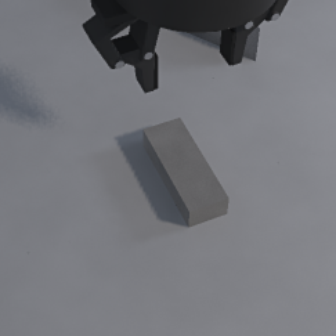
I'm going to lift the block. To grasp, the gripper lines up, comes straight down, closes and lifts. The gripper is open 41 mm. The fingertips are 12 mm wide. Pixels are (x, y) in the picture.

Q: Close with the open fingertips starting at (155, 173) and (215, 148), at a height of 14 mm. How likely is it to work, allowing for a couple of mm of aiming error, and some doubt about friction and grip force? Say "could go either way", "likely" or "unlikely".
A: could go either way
